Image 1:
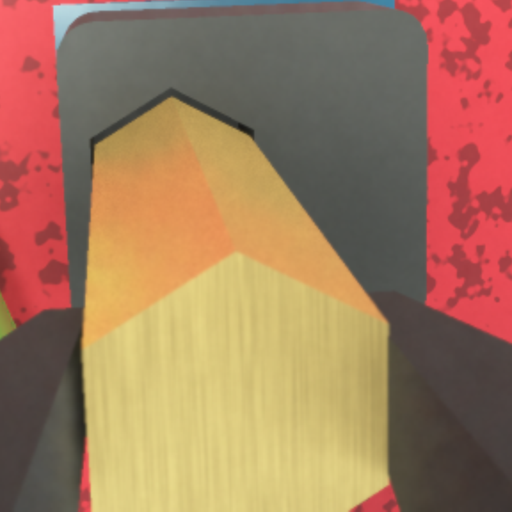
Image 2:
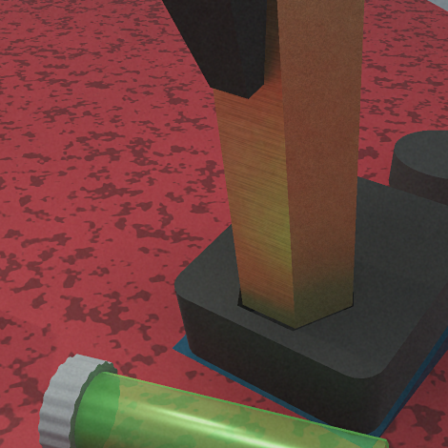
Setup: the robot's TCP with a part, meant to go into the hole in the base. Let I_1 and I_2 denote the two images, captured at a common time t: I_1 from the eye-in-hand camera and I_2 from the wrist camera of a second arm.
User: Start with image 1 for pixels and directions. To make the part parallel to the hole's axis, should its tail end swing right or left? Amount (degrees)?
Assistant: 0 degrees
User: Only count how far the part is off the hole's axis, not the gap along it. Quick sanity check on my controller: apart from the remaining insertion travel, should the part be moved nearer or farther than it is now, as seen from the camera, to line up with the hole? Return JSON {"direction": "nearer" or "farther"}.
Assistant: {"direction": "nearer"}
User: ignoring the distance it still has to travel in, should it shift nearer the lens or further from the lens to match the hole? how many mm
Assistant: nearer the lens, 1 mm
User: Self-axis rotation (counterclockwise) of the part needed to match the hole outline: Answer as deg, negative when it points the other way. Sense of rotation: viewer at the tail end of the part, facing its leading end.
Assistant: 0
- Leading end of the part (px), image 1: [175, 184]
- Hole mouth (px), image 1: [174, 180]
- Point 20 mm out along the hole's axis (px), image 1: [181, 206]
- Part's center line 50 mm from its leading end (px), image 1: [197, 263]
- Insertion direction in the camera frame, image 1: [-0.12, -0.16, 0.98]
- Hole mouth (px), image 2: [296, 282]
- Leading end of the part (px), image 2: [298, 282]
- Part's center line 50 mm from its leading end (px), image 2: [292, 147]
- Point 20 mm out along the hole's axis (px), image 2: [293, 234]
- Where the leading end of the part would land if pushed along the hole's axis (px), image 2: [298, 283]
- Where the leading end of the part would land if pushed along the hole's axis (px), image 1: [174, 183]
